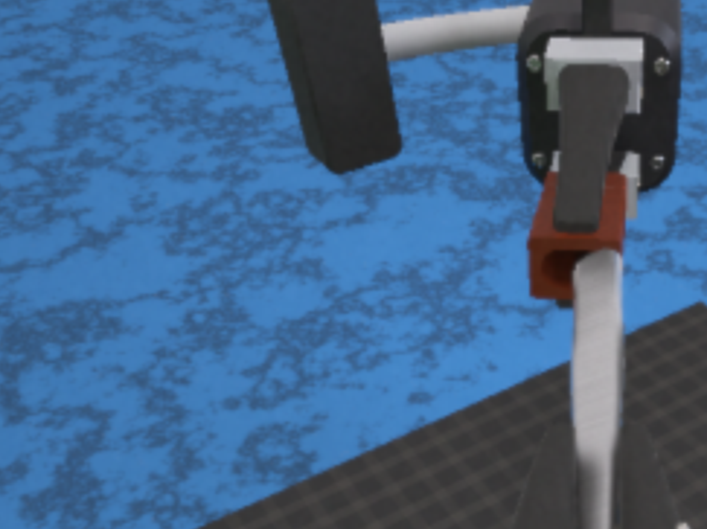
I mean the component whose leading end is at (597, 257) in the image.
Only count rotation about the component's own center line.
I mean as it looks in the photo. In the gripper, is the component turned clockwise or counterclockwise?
counterclockwise
